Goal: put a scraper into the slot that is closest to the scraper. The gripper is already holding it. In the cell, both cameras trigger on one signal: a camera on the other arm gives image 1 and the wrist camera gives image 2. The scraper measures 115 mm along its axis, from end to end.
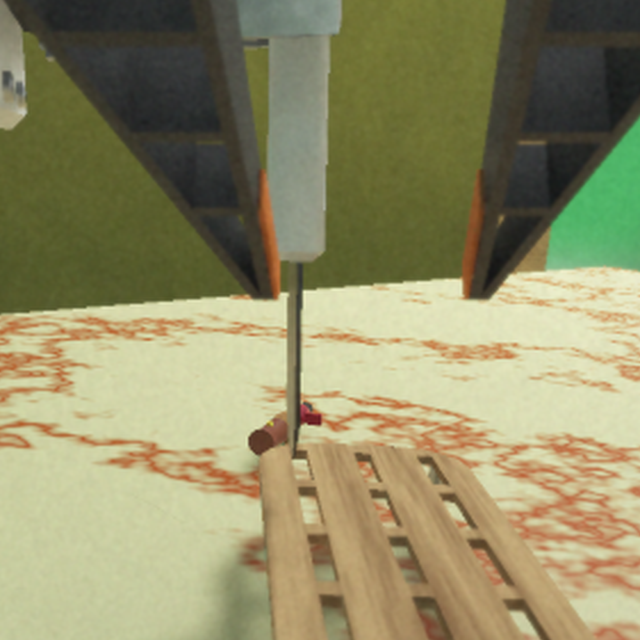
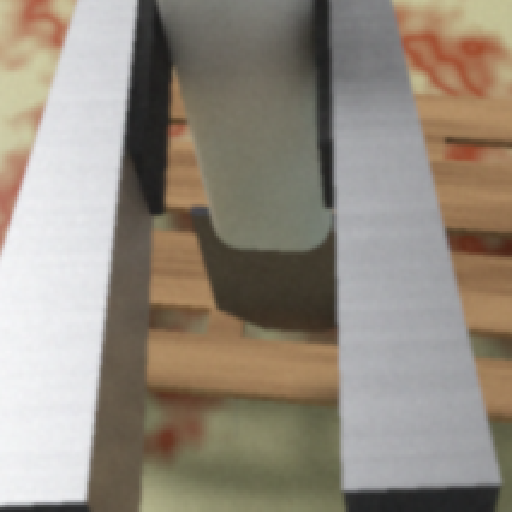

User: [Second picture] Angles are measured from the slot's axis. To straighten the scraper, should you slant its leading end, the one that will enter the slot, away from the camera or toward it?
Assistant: toward
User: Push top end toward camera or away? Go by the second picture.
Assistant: away
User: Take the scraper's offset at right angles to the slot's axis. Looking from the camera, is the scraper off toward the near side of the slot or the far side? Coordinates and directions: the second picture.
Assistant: Near side
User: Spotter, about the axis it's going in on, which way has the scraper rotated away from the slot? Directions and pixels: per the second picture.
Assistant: Counterclockwise
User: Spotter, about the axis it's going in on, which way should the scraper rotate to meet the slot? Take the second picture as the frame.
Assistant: Clockwise
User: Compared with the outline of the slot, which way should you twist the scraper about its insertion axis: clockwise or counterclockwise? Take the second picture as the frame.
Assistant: Twist it clockwise.
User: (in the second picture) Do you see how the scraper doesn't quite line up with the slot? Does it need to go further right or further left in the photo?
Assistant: It needs to go further right.
